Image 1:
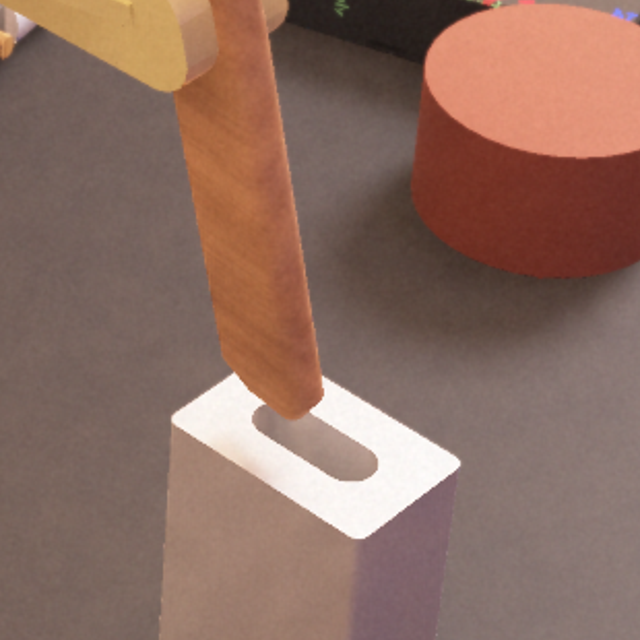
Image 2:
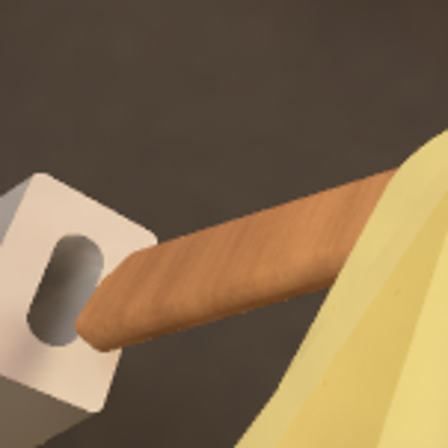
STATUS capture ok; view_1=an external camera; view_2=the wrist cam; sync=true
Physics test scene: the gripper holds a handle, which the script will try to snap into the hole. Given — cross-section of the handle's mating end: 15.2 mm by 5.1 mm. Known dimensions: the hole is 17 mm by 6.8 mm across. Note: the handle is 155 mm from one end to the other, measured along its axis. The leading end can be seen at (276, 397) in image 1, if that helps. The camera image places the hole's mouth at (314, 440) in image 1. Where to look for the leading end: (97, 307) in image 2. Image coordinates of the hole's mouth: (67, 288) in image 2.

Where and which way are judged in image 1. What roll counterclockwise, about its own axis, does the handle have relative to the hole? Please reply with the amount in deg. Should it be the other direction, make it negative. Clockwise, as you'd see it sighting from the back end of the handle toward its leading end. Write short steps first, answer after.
Across its leading end, its midline runs from (266, 404) to (287, 390)
Matched to the hole, that would run from (268, 405) to (285, 389)
So it's rolled about 9° clockwise
Final answer: -9
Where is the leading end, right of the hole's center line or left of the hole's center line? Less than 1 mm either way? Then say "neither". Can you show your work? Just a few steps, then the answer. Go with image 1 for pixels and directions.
Leading end at (276, 397), hole at (314, 440)
Gap along the axis ≈ 5.1 mm
Pushed straight in, it lands at (273, 430)
Its miss has a component of 41.6 px left
Scale that way ≈ 8.74 px/mm
Offset = 41.6 / 8.74 = 4.8 mm
Final answer: left
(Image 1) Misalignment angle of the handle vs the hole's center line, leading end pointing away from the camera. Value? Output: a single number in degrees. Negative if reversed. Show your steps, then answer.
If it were straight, the handle would be seen about 50° from end-on
It's seen about 45° from end-on
Its back end leans 50 - 45 = 5° toward the camera, so its leading end points away from the camera
Final answer: +5
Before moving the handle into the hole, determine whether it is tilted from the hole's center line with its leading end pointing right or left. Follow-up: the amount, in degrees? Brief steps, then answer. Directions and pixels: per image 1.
Leading end at (276, 397)
30 mm back along its center line: (242, 201)
If it were straight, that would be at (294, 186)
The difference has a component of 50.2 px left
At about 9.32 px/mm, that's 50.2 / 9.32 = 5.4 mm
Its back end leans asin(5.4 / 30) = 10° that way, so its leading end points right
Final answer: right, 10 degrees
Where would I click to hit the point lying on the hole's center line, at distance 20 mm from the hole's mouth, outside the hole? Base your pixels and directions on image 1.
(328, 305)
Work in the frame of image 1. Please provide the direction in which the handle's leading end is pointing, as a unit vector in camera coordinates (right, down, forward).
[0.17, 0.73, 0.67]
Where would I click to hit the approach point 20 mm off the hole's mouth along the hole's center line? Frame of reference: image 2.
(173, 222)
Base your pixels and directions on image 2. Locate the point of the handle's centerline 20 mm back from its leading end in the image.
(227, 268)
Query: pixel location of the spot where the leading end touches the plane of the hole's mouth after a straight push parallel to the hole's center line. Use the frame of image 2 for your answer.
(71, 323)
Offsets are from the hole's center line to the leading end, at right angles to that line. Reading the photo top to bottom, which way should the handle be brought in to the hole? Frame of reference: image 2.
Toward the top
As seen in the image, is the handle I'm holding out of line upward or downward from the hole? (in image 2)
downward
